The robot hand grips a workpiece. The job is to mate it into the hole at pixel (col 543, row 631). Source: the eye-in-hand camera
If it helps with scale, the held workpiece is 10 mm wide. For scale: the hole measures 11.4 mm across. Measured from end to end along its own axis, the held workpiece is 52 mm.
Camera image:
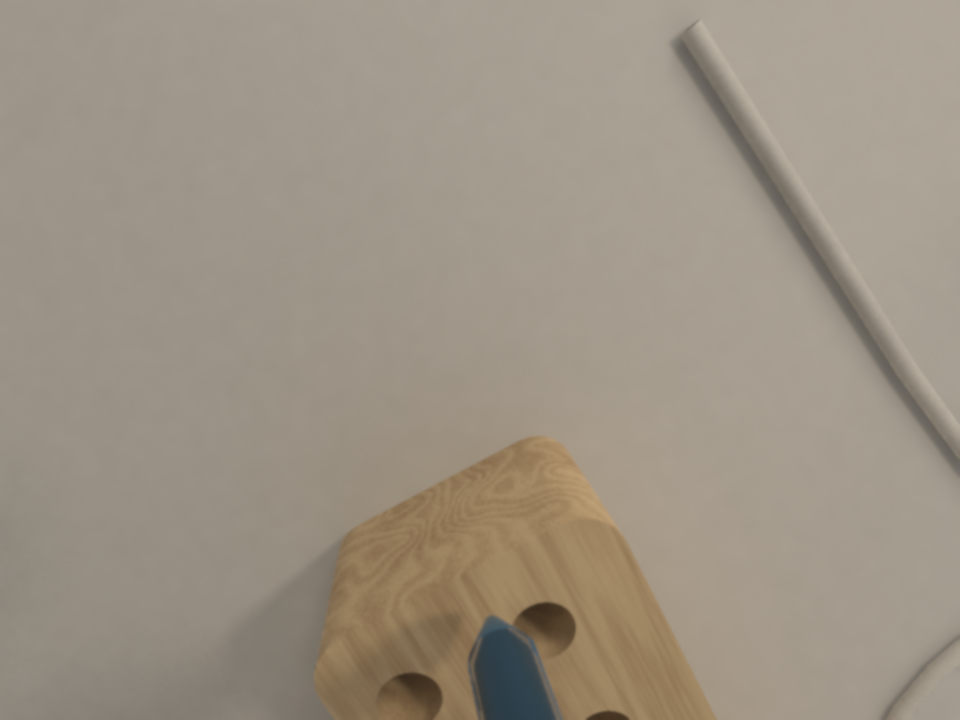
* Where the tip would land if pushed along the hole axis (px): [486, 592]
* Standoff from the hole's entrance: 7.8 mm
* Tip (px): [492, 622]
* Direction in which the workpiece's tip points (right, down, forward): [-0.15, -0.19, 0.97]
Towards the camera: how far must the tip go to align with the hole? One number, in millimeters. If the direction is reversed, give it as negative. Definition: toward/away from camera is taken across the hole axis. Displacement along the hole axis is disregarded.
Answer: -10.3
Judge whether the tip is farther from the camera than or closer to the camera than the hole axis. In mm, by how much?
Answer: Closer, 10.3 mm
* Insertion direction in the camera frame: [-0.11, -0.24, 0.97]
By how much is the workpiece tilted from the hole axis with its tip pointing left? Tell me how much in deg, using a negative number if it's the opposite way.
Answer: 3
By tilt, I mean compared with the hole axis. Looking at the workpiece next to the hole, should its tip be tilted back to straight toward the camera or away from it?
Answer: Its tip should be tilted back toward the camera.
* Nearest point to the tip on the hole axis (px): [553, 663]
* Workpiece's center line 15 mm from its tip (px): [511, 690]
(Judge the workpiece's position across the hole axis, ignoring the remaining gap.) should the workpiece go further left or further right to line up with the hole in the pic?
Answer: further right
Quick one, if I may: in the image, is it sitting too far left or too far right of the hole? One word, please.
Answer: left
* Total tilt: 3°
